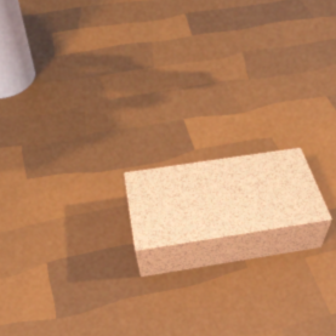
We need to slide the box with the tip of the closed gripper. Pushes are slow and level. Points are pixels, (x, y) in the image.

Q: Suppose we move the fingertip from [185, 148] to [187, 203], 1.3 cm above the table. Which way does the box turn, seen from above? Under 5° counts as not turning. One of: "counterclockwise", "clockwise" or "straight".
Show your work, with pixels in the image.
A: In the image, it goes mostly down.
The center of mass is at [223, 210].
The push's line passes left of the center of mass.
Pushing down, left of the center of mass, turns it counterclockwise.
Answer: counterclockwise
